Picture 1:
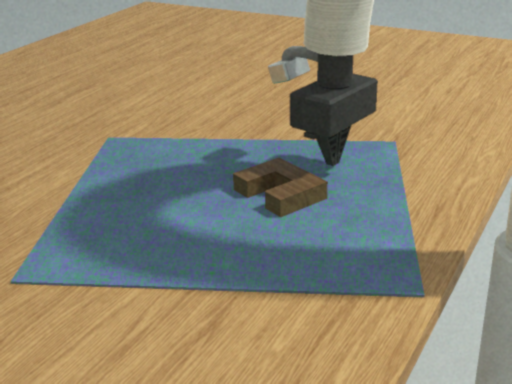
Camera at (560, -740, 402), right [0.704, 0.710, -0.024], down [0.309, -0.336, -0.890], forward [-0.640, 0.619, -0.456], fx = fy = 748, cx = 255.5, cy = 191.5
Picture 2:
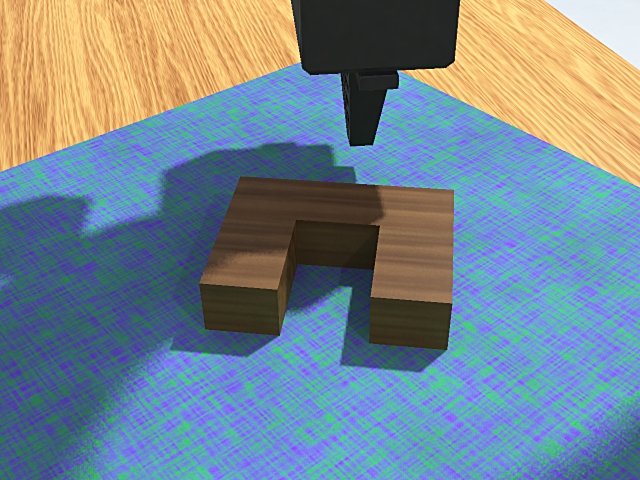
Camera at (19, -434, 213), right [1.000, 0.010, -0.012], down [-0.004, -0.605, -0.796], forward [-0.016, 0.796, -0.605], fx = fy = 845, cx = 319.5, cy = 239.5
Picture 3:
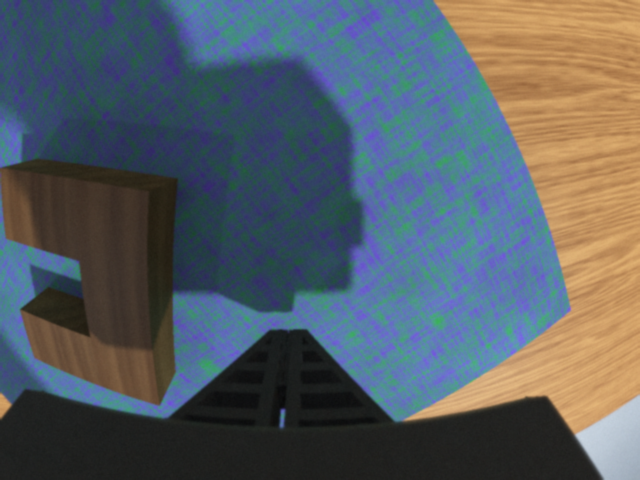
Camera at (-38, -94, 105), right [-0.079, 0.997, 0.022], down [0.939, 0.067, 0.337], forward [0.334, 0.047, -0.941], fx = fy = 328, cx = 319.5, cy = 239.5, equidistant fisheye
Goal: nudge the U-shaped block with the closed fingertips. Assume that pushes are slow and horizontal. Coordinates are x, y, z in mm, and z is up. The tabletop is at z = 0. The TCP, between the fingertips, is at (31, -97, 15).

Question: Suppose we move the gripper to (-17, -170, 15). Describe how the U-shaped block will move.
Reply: It slides, and turns counterclockwise by about 35° (seen from above).

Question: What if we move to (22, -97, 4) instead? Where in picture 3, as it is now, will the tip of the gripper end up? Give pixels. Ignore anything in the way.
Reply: (291, 301)

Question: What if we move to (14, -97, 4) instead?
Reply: (292, 281)
